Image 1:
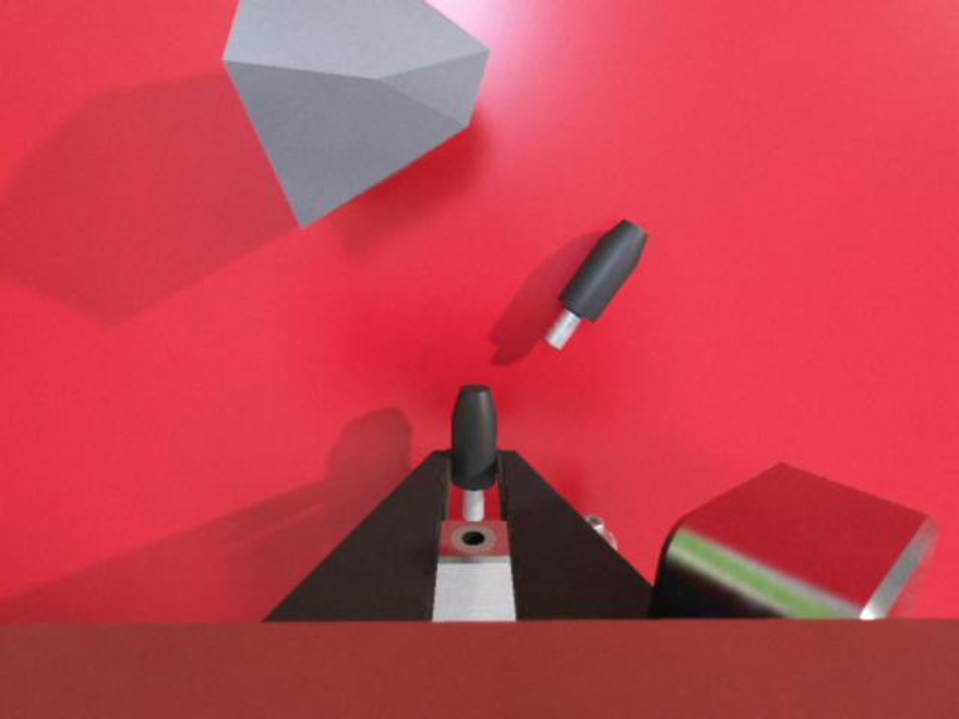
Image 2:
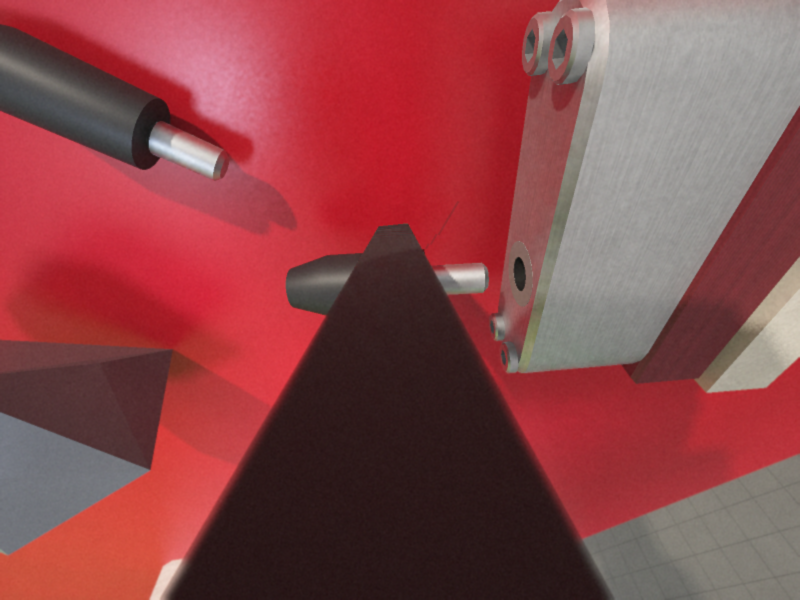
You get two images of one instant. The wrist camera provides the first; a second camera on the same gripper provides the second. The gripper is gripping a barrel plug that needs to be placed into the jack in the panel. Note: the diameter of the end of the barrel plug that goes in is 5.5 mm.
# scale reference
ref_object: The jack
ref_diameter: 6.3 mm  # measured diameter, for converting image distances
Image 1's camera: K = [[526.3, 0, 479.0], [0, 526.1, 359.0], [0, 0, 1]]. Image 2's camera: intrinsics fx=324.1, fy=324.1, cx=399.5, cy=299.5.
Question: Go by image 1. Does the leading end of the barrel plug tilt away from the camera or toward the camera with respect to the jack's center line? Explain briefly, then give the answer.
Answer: If it were straight, the barrel plug would be seen about 56° from end-on
It's seen about 60° from end-on
Its tail end leans 60 - 56 = 4° away from the camera, so its leading end points toward the camera
Final answer: Toward
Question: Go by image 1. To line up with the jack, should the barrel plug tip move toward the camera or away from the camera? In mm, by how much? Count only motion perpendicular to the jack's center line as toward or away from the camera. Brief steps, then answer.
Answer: Image 1: leading end at (473, 518), jack at (473, 538)
Image 2: leading end at (486, 277), jack at (519, 274)
Let g be the gap along the axis, d the offset away from image 1's camera, and s the offset to the right in image 1
s ≈ 0.0 mm
In image 1 it looks 4.8 mm out along the axis: 0.81 g + 0.58 d = 4.8
In image 2 it looks 0.1 mm across the axis (down is positive): -0.61 d - 0.8 s = 0.1
Solving: g = 6.0 mm, d = -0.2 mm
Final answer: Away, 0.2 mm
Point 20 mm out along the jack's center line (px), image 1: (473, 470)
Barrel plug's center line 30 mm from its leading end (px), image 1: (474, 410)
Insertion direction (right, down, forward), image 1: [0.00, 0.96, 0.29]
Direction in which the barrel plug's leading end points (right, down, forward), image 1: [-0.01, 0.97, 0.24]
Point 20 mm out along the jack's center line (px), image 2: (409, 284)
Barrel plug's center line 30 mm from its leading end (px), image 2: (323, 286)
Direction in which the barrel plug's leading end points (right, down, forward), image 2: [1.00, -0.05, -0.06]
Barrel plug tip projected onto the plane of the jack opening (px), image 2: (519, 274)
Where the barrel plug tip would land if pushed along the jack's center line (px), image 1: (473, 538)
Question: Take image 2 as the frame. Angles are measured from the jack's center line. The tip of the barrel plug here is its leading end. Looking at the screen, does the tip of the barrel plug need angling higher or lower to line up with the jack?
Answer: Higher
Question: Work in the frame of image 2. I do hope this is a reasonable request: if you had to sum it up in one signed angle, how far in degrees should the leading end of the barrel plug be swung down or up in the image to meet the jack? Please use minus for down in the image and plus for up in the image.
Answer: +2°
